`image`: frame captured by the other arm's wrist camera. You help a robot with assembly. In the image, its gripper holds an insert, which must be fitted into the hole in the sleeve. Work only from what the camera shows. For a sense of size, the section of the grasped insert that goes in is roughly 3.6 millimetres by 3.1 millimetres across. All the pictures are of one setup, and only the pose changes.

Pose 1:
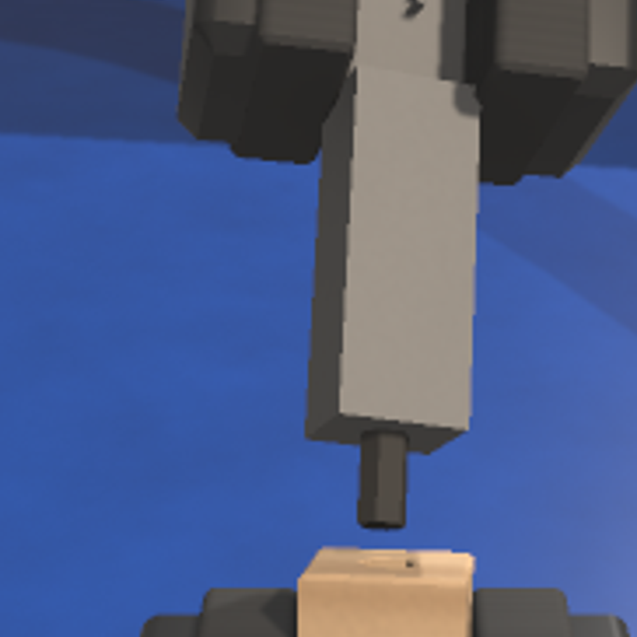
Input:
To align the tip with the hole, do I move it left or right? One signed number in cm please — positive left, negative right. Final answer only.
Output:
-0.1

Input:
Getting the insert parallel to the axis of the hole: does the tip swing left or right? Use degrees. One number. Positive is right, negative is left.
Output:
1

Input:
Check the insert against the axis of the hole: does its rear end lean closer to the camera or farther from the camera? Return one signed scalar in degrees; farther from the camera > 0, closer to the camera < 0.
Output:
21

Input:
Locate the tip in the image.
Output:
(381, 526)

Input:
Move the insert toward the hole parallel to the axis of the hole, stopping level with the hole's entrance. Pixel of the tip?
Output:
(380, 560)

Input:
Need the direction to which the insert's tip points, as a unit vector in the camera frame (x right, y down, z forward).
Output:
[-0.05, 0.96, -0.28]

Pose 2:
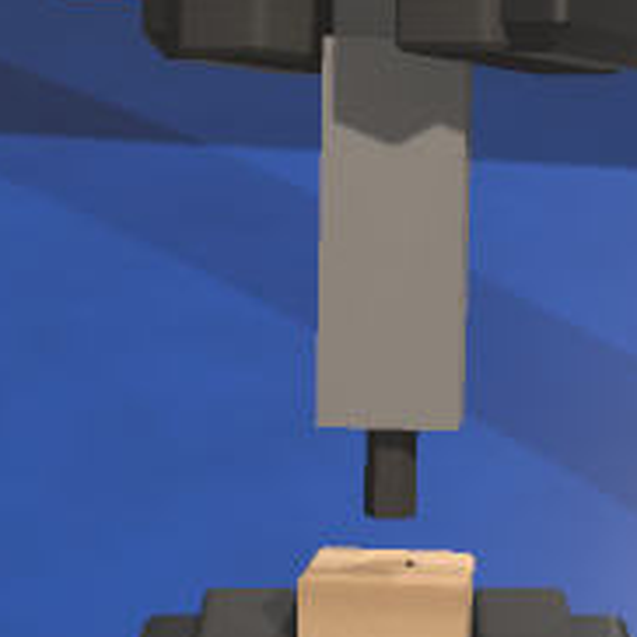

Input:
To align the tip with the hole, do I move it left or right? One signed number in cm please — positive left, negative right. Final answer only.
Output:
0.0

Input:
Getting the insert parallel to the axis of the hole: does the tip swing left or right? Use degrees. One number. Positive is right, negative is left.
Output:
0

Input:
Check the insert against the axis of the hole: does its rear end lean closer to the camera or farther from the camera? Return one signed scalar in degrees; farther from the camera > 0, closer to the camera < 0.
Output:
0

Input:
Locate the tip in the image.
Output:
(389, 516)

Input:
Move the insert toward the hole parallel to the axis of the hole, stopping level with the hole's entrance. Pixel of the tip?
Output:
(388, 562)

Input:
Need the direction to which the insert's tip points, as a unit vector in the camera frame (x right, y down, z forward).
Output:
[-0.02, 1.00, 0.08]
